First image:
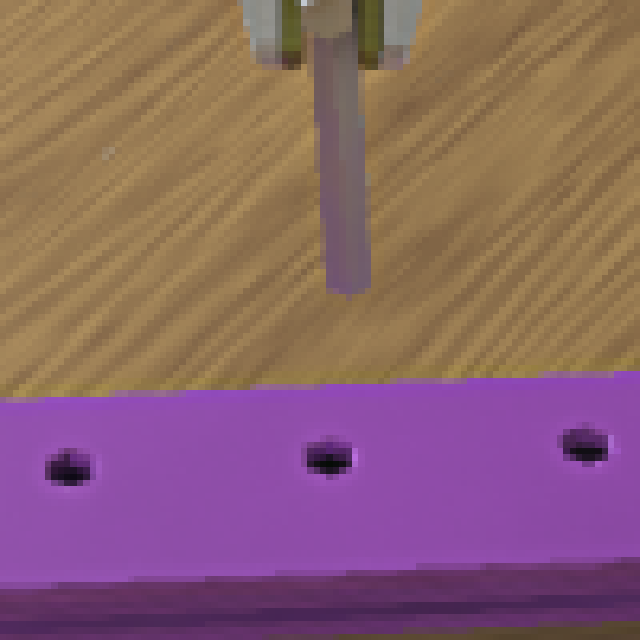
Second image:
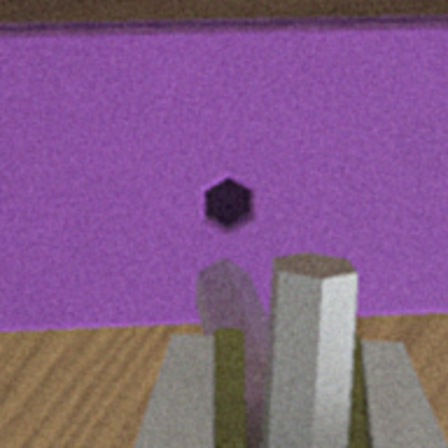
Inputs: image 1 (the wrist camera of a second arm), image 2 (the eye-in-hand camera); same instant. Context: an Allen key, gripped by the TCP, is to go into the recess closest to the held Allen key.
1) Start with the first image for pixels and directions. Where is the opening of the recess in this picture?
(330,456)
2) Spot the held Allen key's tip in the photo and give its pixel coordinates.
(349,283)
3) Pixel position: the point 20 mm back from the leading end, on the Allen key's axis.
(339,119)
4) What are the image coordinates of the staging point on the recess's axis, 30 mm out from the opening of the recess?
(326,226)
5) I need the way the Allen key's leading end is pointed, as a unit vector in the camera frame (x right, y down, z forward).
[0.10, 0.76, 0.65]
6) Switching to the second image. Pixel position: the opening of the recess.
(228,204)
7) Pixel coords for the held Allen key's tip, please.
(221,286)
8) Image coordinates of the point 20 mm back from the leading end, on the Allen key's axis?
(251,374)
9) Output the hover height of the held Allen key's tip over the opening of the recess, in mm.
21.8
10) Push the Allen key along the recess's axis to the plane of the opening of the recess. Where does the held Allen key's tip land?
(206,218)
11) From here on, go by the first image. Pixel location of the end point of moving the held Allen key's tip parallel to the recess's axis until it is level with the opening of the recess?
(350,447)
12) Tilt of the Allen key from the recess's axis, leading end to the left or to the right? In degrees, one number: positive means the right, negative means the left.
+2.2
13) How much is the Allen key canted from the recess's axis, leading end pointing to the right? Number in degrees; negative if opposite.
+2.2
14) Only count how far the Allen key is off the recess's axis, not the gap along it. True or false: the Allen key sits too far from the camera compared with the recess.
True
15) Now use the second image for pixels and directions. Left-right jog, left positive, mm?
-2.5 mm
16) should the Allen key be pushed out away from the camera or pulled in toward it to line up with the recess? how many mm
pulled in toward the camera, 0.8 mm
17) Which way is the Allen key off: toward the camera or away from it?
Away from the camera, 0.8 mm.
